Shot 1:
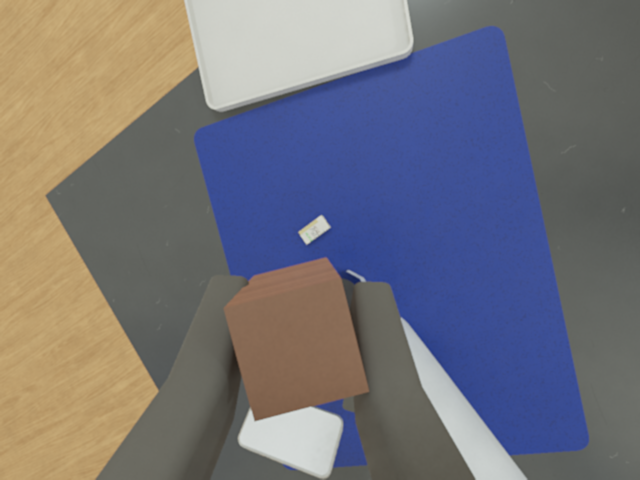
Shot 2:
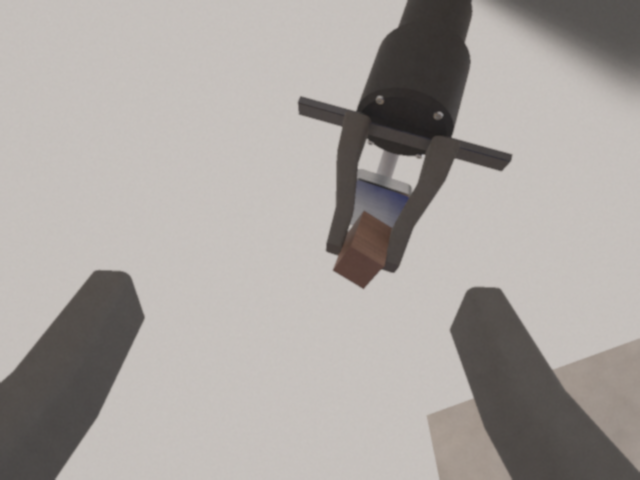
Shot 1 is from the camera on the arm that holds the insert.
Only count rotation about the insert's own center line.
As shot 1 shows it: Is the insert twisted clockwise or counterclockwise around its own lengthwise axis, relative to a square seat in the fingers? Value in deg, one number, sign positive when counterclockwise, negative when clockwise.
17
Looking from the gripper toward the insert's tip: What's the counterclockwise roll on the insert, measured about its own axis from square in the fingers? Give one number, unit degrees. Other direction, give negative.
17
